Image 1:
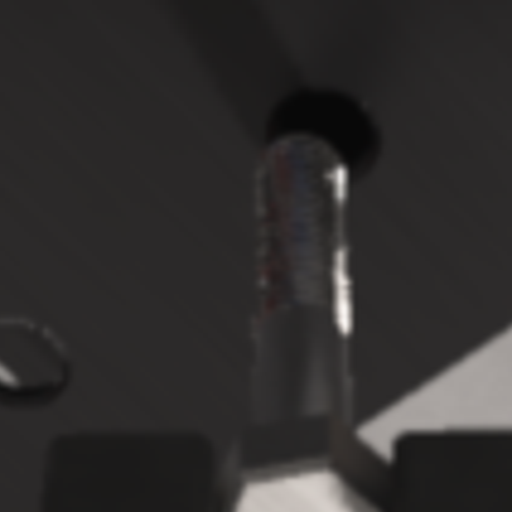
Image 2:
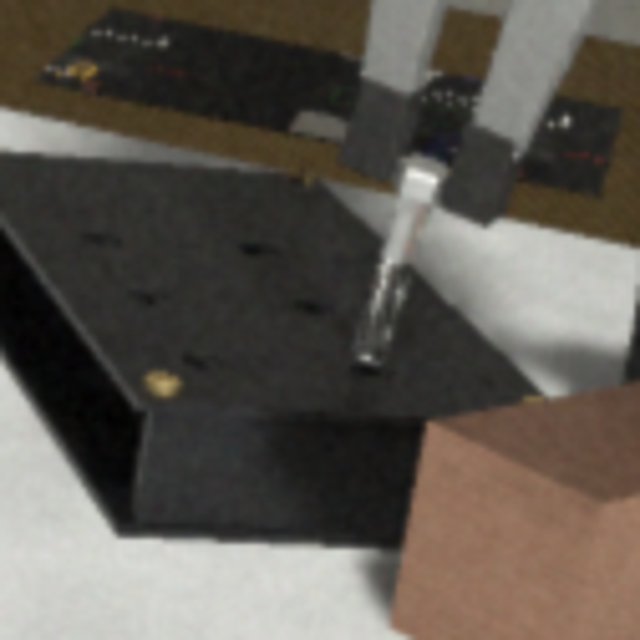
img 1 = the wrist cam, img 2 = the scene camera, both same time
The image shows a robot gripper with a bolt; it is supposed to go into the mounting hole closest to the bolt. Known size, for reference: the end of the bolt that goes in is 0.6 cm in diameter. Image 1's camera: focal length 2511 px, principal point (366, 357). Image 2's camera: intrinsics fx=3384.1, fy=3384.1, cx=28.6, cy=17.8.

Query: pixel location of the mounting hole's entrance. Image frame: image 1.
(323, 137)
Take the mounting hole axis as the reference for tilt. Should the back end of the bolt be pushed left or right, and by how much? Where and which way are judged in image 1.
Left, 9°
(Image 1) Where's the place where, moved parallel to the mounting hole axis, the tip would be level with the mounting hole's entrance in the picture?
(304, 148)
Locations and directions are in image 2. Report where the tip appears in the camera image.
(367, 355)
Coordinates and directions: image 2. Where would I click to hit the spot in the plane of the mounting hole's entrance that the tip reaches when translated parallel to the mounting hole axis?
(364, 371)
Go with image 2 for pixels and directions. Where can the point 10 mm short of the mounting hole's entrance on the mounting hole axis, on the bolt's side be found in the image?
(383, 318)
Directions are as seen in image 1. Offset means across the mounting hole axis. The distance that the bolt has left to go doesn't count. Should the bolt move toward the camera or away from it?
toward
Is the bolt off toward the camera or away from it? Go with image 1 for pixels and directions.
away
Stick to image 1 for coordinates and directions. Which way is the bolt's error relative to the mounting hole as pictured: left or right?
Left
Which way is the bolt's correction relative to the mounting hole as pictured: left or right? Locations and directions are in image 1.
Right
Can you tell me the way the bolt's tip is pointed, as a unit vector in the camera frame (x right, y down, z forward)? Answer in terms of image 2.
[-0.25, 0.91, 0.33]
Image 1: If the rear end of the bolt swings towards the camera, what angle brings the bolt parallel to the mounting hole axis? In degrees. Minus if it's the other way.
1
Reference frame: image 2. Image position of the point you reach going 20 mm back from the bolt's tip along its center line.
(399, 254)
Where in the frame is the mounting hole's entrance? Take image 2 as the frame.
(373, 371)
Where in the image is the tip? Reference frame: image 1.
(299, 169)
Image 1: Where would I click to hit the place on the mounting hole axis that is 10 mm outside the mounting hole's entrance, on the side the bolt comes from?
(304, 212)
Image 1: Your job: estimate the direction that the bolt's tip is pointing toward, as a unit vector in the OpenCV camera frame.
[-0.03, -0.62, 0.78]
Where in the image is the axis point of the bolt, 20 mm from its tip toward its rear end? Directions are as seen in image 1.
(301, 349)
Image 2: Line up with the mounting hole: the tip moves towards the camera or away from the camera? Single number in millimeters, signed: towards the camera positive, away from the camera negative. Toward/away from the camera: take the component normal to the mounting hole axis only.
0
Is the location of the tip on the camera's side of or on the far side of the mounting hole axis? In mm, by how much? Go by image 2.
0 mm
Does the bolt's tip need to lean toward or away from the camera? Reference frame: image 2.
It needs to lean toward the camera.
